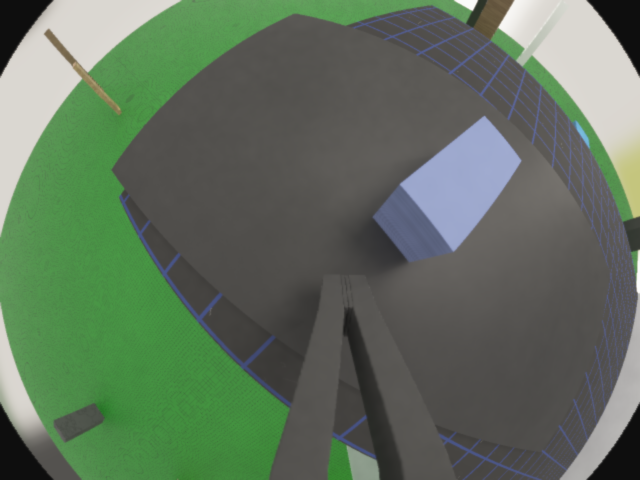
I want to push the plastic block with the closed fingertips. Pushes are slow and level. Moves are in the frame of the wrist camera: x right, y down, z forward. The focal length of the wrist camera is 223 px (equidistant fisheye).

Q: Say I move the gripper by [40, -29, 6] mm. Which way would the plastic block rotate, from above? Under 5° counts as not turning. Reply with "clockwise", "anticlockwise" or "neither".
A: neither

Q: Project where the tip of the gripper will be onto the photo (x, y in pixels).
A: [416, 231]
